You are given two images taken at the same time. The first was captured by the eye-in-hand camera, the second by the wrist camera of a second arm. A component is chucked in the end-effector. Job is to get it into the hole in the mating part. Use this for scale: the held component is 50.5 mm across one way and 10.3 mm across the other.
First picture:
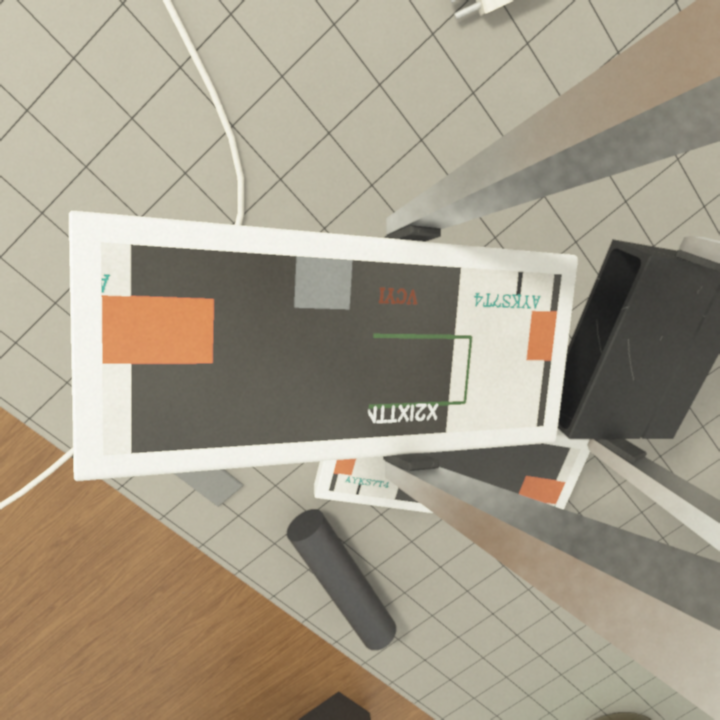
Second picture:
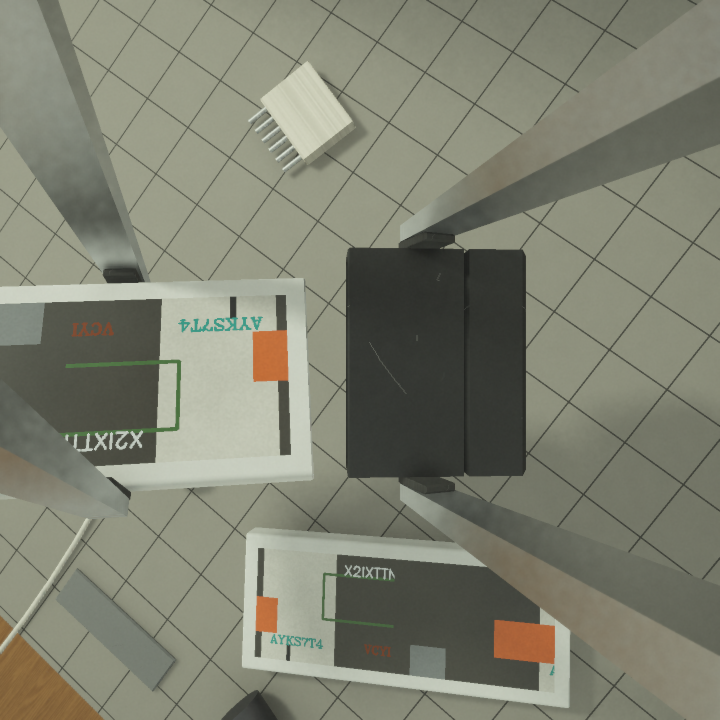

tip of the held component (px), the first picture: [553, 349]
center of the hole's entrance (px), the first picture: [589, 342]
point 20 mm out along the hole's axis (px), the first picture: [530, 338]
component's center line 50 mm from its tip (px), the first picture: [389, 348]
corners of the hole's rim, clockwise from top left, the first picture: [613, 246], [643, 259], [567, 431], [544, 411]
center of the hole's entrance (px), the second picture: [346, 362]
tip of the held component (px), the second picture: [309, 376]
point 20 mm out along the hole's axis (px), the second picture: [265, 362]
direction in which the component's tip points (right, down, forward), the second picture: [0.99, -0.04, 0.09]
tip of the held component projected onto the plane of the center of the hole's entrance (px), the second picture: [346, 376]
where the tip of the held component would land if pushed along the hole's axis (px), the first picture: [580, 350]

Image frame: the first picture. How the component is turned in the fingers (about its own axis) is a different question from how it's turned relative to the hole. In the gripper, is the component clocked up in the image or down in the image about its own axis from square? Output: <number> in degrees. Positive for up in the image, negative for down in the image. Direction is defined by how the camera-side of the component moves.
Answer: -8.5

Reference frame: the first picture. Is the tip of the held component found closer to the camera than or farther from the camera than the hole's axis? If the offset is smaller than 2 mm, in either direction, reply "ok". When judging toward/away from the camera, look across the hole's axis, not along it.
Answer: farther

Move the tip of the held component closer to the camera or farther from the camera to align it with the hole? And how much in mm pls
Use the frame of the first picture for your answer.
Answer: closer, 3.0 mm

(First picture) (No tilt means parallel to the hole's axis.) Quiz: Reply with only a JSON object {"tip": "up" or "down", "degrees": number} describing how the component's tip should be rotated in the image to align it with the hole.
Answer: {"tip": "down", "degrees": 3.0}

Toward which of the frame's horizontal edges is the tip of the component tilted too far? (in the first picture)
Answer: Toward the top edge

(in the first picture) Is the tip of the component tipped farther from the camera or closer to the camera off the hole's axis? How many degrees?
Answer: farther, 0.8 degrees

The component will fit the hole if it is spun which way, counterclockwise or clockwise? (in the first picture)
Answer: clockwise

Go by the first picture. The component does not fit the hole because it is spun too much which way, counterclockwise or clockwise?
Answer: counterclockwise
